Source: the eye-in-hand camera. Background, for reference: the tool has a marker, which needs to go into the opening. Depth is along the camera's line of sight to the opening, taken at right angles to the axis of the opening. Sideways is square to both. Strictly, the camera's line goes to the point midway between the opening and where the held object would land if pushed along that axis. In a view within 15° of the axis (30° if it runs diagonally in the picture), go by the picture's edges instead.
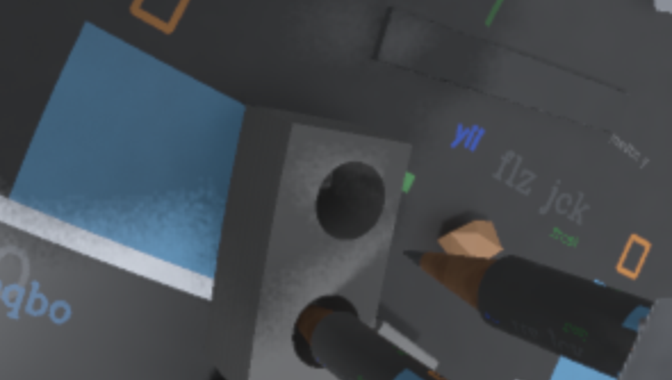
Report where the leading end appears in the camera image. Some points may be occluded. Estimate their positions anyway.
[406, 252]
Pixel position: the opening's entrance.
[351, 201]
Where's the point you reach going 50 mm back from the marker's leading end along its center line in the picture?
[528, 300]
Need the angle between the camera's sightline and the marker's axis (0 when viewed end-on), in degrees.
36.6°
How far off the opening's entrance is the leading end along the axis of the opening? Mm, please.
32.4 mm
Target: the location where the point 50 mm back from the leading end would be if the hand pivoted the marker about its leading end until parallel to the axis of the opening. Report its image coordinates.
[522, 313]
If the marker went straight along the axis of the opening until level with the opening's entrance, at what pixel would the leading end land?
[349, 222]
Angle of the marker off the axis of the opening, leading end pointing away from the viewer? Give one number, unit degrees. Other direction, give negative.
-0.1
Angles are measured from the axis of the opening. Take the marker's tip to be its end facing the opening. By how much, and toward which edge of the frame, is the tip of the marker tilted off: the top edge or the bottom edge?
3.8° toward the bottom edge
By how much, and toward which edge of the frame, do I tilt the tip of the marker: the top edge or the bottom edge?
3.8° toward the top edge
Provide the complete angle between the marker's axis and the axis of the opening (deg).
3.8°
